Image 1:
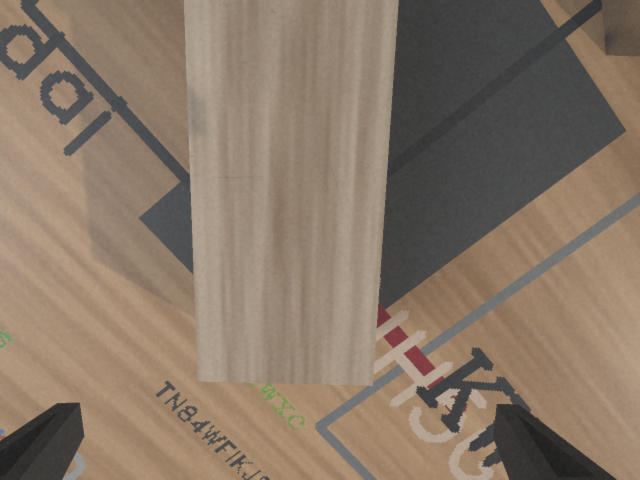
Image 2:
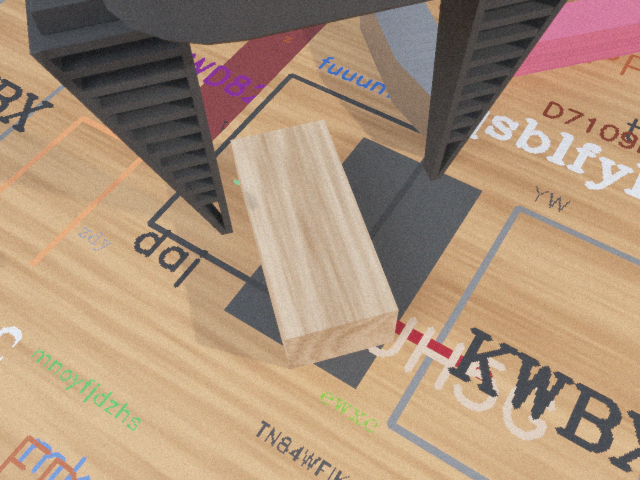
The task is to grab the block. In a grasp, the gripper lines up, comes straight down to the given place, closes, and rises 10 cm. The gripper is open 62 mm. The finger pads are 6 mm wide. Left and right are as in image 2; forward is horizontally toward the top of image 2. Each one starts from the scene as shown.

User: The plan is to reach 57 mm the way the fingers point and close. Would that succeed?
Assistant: Yes.

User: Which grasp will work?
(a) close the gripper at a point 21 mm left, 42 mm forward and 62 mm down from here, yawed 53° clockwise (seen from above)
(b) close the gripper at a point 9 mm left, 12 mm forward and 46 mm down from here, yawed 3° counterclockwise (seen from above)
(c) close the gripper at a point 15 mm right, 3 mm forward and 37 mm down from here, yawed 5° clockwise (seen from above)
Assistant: (b)

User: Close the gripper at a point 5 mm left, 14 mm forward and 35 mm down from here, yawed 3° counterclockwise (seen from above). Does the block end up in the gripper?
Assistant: No

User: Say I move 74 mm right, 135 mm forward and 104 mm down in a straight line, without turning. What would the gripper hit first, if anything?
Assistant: The block

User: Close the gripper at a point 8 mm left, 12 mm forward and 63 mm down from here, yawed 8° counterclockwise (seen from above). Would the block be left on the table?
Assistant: No.

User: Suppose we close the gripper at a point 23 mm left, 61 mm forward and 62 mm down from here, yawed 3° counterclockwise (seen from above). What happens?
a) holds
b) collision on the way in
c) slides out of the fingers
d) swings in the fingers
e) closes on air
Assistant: a

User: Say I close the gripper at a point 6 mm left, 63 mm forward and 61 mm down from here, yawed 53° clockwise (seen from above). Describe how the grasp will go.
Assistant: It slips out as the fingers close.

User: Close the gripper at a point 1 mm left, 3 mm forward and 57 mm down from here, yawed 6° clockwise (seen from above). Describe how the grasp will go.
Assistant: It's held firmly, and lifts cleanly.

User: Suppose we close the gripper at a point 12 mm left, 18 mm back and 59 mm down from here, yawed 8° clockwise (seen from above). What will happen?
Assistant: A finger hits the block on the way in.

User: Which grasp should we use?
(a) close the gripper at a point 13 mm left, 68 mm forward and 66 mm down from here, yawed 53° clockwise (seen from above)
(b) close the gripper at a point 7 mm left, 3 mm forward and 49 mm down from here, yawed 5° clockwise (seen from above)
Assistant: (b)
